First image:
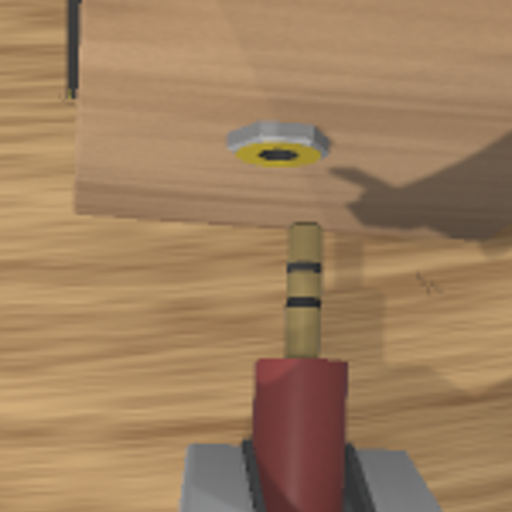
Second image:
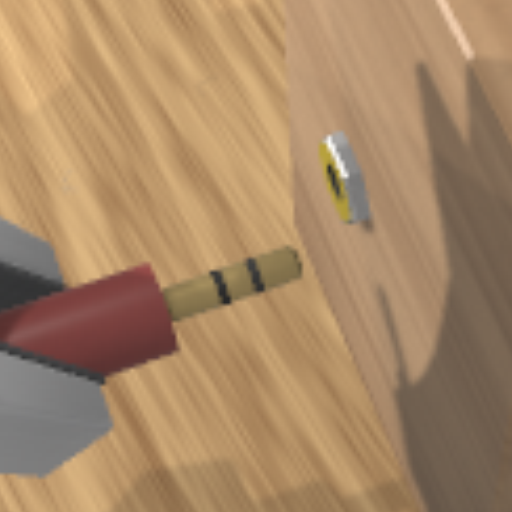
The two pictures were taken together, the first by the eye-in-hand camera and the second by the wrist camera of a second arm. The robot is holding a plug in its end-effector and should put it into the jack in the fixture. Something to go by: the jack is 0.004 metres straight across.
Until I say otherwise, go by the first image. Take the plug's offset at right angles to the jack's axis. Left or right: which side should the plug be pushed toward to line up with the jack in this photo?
left

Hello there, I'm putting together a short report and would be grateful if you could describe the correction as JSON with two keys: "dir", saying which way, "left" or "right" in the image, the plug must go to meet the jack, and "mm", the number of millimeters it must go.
{"dir": "left", "mm": 2.9}

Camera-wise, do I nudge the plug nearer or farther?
nearer

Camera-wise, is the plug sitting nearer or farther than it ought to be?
farther

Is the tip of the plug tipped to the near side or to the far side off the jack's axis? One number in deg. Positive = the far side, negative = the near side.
-1
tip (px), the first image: [306, 223]
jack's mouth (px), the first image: [278, 154]
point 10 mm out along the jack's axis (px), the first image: [275, 255]
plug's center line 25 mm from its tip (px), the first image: [297, 474]
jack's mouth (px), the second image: [334, 181]
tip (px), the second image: [298, 260]
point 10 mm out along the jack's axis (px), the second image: [237, 213]
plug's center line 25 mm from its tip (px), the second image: [56, 343]
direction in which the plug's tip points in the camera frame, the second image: [0.93, -0.31, 0.22]
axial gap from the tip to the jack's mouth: 5.3 mm
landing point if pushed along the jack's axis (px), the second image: [349, 243]
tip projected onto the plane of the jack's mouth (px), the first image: [307, 172]
